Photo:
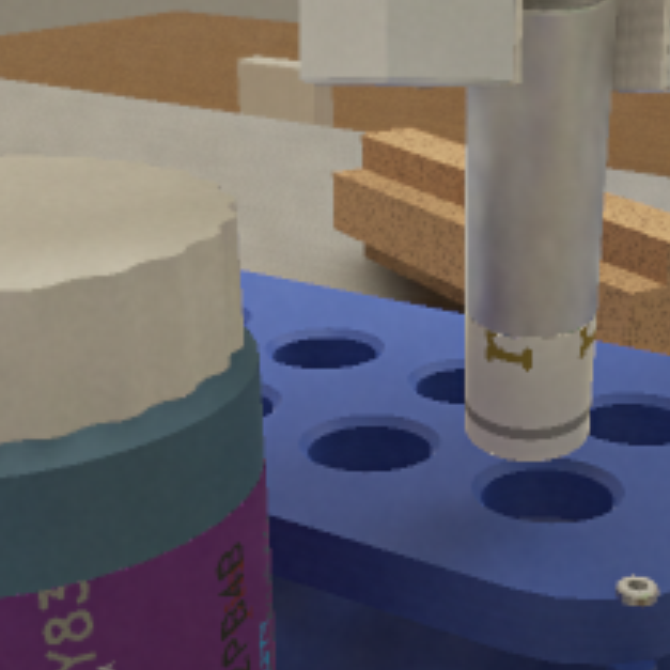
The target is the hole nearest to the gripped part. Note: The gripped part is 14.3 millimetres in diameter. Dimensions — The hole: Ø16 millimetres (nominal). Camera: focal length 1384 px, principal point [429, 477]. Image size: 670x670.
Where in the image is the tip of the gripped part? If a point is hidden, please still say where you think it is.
[526, 428]
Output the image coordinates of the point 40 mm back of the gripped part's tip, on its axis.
[538, 90]
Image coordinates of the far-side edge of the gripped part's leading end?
[528, 395]
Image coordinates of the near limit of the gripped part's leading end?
[525, 464]
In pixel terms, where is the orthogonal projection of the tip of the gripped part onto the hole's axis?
[550, 418]
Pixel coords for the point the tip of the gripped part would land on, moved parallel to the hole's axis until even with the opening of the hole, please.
[524, 499]
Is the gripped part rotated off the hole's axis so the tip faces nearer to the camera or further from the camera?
further
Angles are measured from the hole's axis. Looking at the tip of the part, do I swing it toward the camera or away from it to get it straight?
Toward
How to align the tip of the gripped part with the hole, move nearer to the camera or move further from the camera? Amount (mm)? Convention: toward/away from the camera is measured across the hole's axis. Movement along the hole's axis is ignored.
further, 3.4 mm
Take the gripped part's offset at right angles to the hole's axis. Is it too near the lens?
Yes
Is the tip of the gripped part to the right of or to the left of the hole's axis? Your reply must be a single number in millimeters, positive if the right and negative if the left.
-2.7
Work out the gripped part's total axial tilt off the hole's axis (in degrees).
10.5°
